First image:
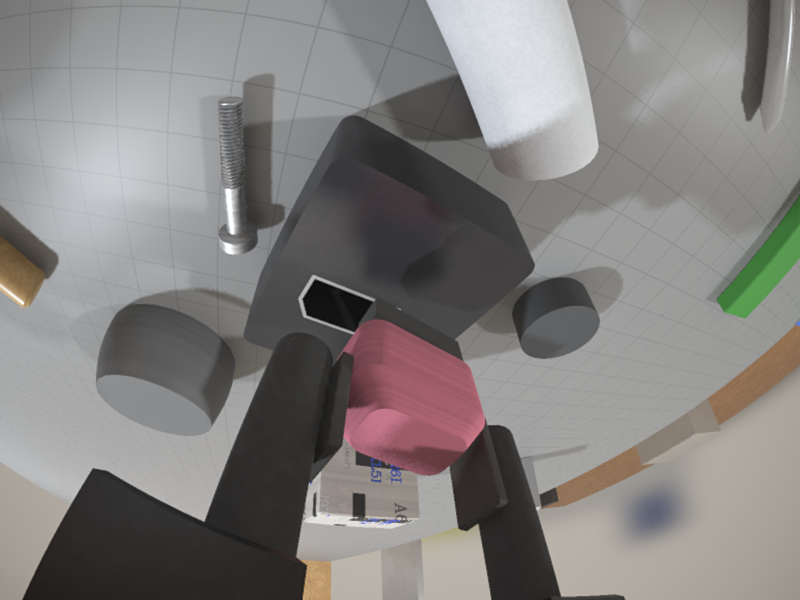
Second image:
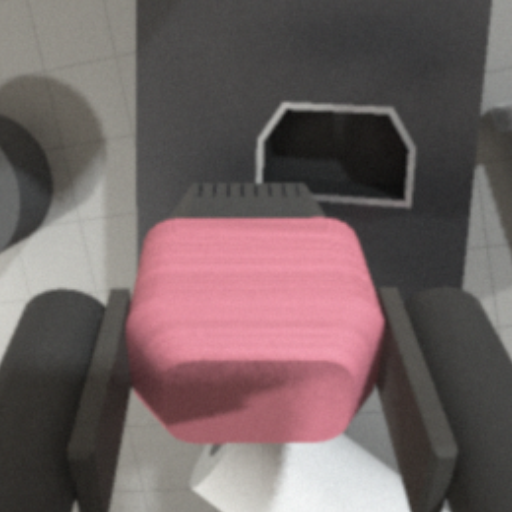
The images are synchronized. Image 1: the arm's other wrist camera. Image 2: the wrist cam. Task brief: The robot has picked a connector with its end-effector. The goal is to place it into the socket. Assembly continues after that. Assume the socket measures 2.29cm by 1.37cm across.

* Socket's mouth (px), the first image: (344, 310)
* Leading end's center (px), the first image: (403, 340)
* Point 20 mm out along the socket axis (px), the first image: (340, 377)
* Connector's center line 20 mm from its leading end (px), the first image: (406, 396)
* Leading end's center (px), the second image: (248, 221)
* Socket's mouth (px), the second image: (334, 153)
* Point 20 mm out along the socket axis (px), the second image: (327, 180)
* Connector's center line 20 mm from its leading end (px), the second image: (252, 315)
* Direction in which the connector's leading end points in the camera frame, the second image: [-0.01, -0.46, 0.89]
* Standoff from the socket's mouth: 11.1 mm
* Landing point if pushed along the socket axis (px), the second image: (260, 202)
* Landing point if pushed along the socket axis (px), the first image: (401, 305)
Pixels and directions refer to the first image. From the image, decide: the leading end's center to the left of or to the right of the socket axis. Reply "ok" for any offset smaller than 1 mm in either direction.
Right
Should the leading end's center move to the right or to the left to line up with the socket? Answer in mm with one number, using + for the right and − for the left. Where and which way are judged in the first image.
-14.5
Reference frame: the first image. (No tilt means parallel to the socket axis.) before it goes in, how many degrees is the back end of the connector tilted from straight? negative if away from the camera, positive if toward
+21°
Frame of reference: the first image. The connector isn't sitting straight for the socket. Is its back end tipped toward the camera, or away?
Toward
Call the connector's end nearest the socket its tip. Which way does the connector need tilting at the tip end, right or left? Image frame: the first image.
Left
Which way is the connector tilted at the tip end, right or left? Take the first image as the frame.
Right
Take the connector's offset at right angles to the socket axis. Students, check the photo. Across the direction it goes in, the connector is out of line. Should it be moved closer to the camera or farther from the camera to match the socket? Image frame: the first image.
Farther
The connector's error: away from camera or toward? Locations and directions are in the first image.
Toward the camera.
